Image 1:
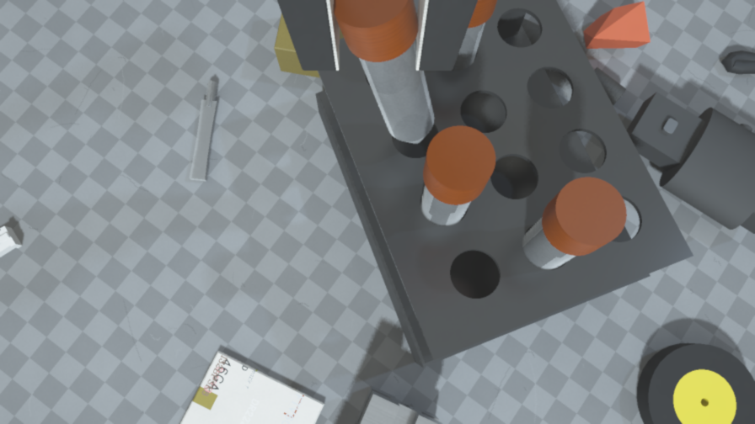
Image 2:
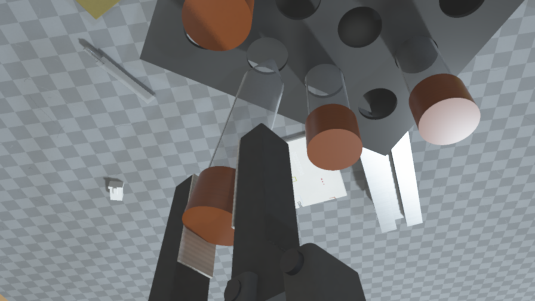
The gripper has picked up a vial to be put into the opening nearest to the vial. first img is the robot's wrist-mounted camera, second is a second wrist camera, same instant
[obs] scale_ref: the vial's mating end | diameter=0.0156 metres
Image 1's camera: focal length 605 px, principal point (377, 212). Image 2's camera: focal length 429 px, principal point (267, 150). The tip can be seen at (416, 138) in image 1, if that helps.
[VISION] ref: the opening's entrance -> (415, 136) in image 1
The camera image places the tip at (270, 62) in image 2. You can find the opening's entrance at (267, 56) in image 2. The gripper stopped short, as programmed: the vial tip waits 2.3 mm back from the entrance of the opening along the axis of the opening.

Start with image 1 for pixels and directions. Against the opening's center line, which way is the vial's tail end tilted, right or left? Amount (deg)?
Left, 12°

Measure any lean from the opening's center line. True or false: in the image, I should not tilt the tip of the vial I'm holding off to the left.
False

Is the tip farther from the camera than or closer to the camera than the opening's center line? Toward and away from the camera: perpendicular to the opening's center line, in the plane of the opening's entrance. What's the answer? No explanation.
Closer

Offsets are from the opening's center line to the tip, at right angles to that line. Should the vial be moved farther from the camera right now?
Yes

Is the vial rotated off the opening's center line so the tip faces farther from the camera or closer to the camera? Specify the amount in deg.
Closer, 1°

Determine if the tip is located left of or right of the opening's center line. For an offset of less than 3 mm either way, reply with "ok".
ok
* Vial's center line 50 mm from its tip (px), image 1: (390, 59)
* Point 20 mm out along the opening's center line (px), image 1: (419, 111)
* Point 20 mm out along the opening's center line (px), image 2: (266, 84)
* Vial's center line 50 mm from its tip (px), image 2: (239, 154)
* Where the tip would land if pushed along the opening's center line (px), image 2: (270, 59)
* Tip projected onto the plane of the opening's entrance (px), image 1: (415, 141)
